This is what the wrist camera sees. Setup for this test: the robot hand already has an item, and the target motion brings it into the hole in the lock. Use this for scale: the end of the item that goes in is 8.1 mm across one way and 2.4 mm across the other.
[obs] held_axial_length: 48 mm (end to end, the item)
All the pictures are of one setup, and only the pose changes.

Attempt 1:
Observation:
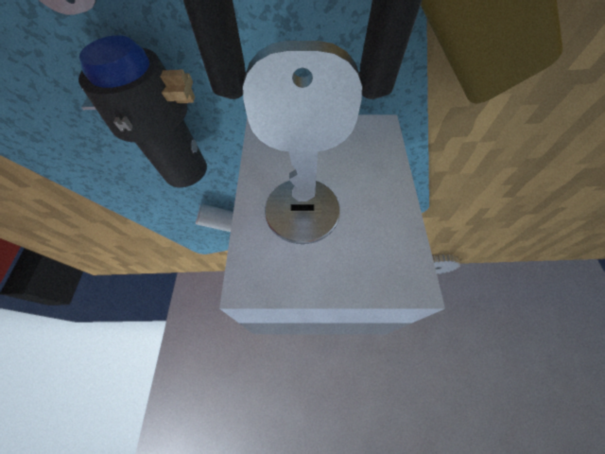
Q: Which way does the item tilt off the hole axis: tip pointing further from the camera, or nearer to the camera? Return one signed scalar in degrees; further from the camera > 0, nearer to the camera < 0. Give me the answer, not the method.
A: 0
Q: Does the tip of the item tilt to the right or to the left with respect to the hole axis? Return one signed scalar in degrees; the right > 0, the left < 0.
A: 0
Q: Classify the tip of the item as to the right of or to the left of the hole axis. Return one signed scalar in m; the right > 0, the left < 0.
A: 0.0000
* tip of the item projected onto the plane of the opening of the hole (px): [302, 207]
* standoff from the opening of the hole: 0.0057 m

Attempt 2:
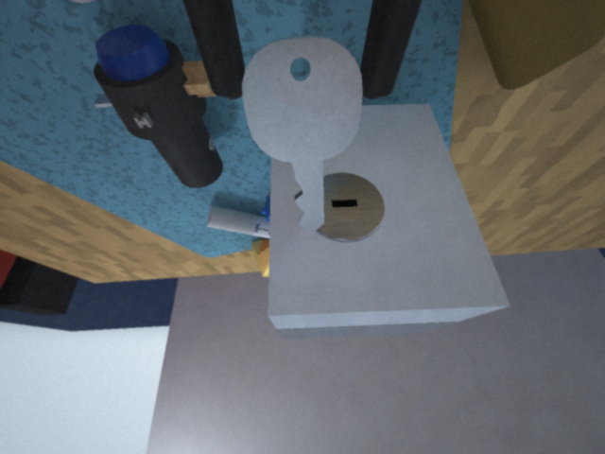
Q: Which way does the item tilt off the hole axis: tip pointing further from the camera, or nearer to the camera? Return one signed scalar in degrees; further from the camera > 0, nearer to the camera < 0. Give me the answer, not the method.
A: -19
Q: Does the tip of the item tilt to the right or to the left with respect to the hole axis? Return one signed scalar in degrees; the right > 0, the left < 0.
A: 8
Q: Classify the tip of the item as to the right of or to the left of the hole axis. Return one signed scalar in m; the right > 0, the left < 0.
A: -0.0093
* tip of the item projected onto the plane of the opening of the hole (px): [310, 232]
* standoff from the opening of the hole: 0.0027 m
